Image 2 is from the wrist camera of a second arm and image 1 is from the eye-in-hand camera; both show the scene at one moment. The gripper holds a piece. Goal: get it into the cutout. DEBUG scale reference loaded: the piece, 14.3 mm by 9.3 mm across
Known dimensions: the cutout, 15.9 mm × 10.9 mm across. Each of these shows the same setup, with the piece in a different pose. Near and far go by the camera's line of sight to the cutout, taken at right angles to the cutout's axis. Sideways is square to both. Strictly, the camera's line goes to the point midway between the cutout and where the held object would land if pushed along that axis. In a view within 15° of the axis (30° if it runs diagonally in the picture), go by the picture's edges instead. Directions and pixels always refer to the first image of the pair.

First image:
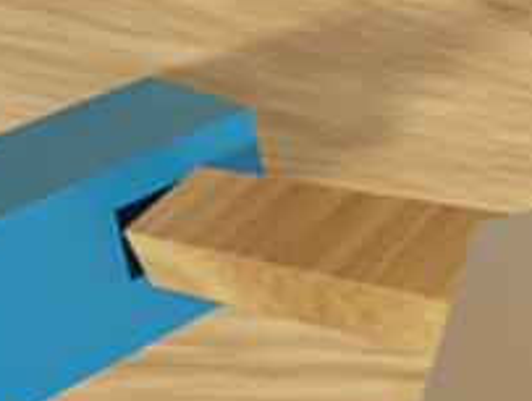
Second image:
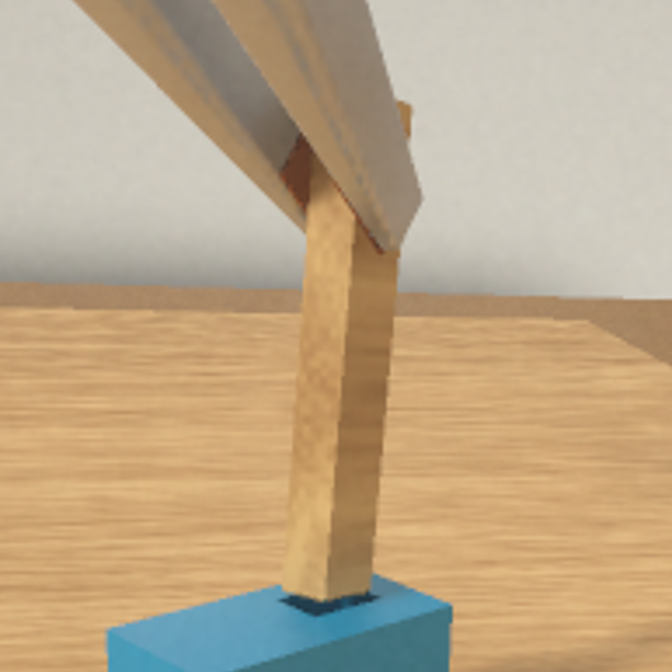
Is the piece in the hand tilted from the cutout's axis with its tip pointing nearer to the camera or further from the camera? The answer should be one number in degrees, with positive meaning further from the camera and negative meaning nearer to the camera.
-3

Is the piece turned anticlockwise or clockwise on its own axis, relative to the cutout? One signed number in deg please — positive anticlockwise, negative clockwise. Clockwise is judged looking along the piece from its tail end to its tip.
13

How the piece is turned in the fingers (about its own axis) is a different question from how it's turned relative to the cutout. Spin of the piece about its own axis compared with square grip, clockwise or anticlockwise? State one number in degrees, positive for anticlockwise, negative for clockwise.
0

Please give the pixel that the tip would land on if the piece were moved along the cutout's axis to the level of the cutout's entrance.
(169, 221)

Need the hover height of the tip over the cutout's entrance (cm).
0.1 cm

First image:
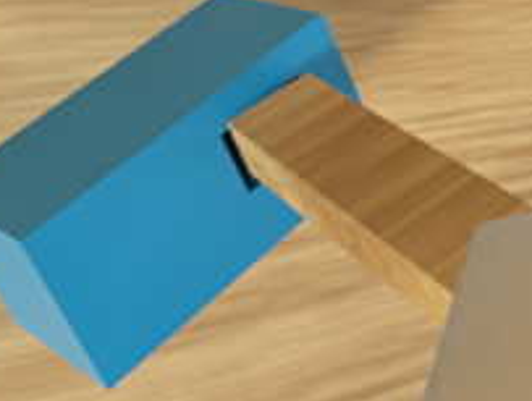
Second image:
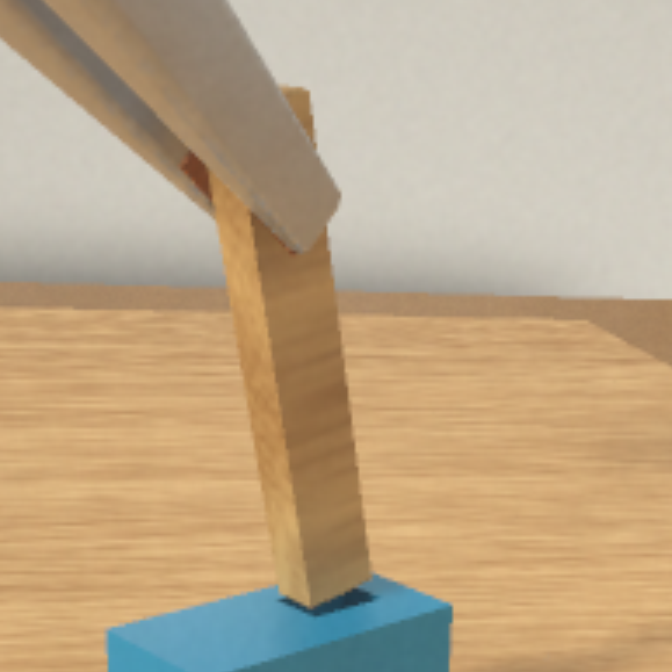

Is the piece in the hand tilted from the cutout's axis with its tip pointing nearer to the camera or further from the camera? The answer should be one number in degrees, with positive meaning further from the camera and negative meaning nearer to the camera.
7

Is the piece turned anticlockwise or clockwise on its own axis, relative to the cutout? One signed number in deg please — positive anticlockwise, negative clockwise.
-2

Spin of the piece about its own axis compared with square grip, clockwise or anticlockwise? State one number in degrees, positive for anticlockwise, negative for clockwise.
0

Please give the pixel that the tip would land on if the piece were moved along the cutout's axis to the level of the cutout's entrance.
(273, 119)

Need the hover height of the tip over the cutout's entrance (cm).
0.1 cm

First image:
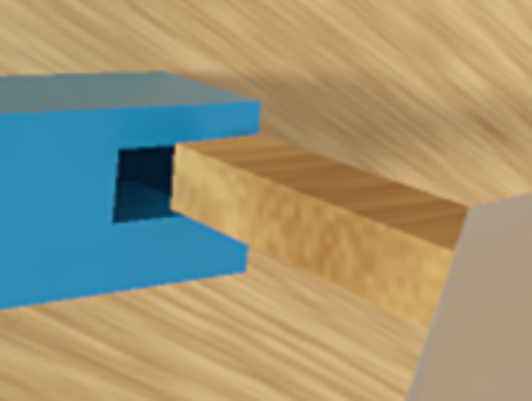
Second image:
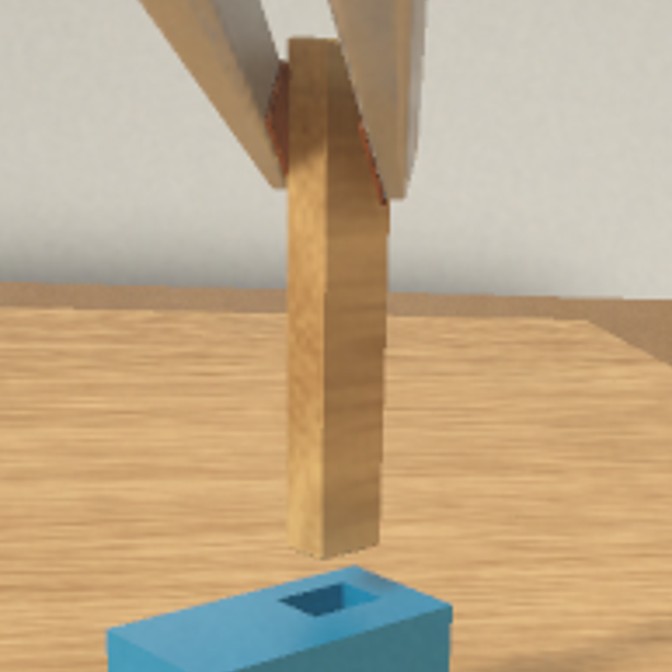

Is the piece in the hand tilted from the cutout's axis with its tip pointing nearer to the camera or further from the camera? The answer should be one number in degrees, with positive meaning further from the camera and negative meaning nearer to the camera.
0

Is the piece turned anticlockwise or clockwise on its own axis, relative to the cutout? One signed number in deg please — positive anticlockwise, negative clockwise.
2

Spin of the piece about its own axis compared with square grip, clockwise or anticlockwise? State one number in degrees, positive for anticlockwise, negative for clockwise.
-30

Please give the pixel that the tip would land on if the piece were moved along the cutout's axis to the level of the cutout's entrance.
(186, 158)

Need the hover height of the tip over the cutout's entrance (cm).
0.8 cm

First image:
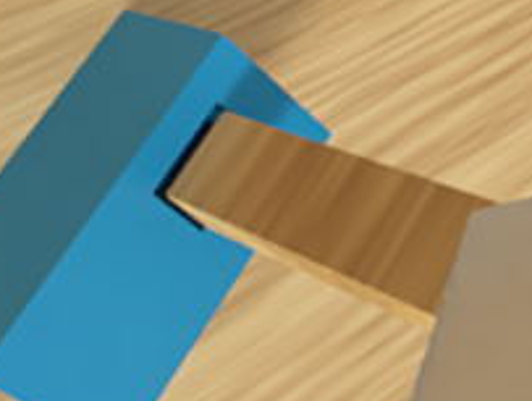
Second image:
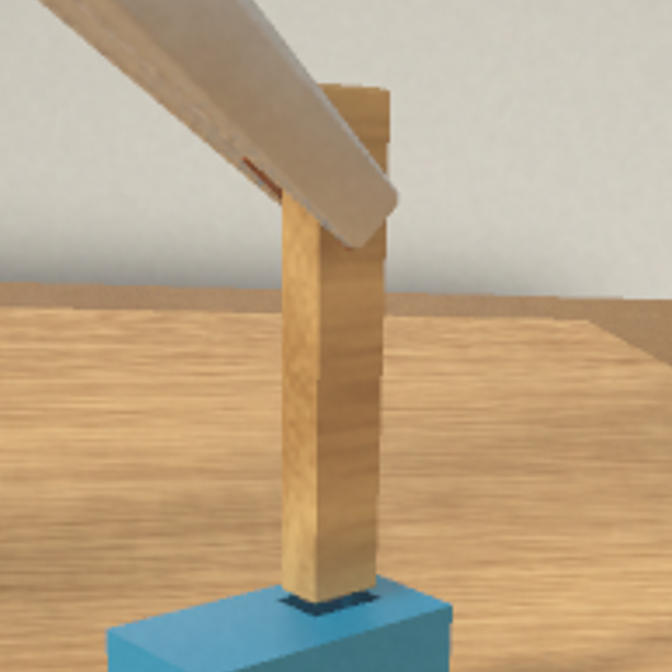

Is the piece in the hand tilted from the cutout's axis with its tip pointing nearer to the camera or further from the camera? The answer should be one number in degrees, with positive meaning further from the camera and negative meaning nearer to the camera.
0

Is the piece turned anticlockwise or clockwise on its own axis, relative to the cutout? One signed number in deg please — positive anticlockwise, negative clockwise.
0

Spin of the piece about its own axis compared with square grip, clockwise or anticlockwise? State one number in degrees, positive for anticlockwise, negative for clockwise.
22

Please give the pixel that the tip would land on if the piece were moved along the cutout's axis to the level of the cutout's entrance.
(208, 166)

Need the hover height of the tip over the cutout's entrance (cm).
0.2 cm

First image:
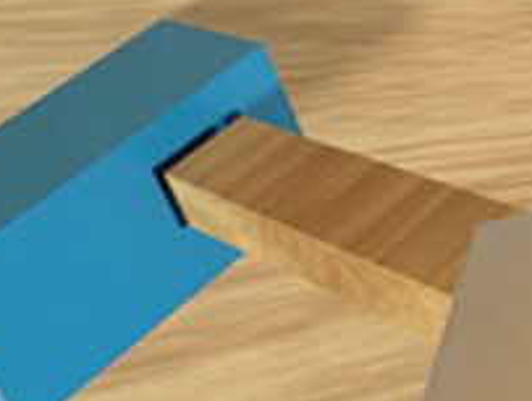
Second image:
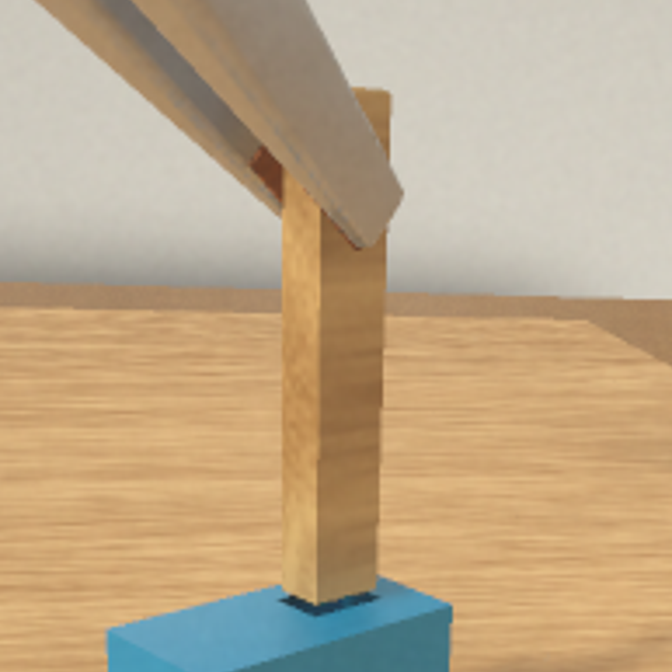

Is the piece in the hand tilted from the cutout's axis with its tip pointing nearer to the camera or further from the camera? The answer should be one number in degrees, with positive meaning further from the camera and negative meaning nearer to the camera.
0

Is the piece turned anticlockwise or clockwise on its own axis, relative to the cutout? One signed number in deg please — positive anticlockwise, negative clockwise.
0

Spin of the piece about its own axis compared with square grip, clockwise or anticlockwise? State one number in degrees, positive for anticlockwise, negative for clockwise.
0

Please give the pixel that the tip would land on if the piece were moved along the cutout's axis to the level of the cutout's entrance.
(209, 167)

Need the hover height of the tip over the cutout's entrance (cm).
0.2 cm

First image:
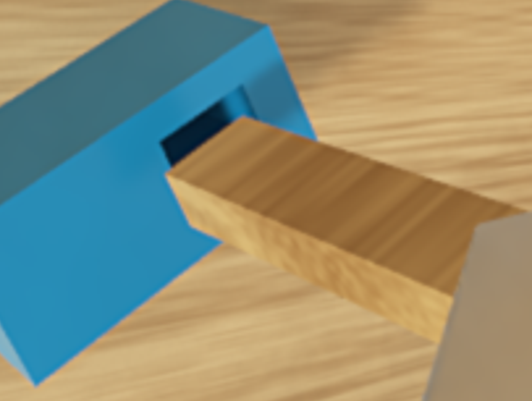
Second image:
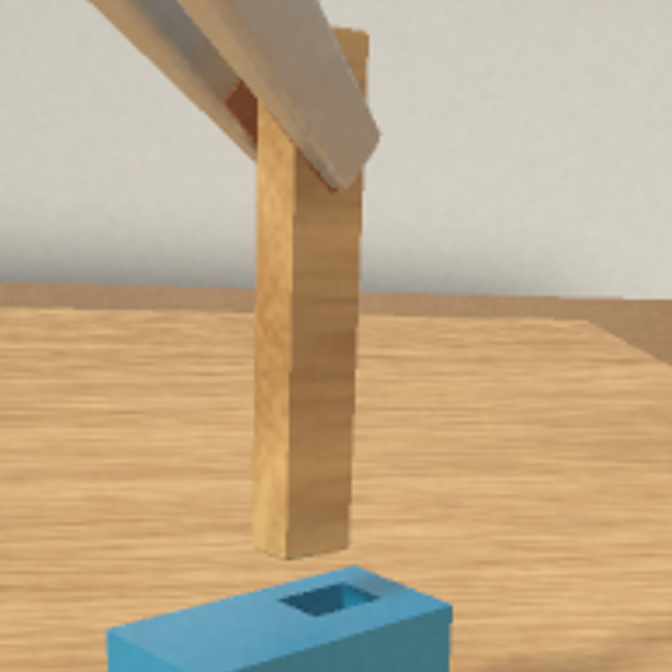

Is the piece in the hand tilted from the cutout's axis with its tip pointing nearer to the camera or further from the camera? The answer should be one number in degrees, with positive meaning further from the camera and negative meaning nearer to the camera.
0

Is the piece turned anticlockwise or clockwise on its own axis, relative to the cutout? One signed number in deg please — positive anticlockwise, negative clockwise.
0

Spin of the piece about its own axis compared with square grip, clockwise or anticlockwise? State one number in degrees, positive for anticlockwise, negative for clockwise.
0

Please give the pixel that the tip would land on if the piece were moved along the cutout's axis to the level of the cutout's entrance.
(181, 152)

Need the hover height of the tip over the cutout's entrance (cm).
1.0 cm
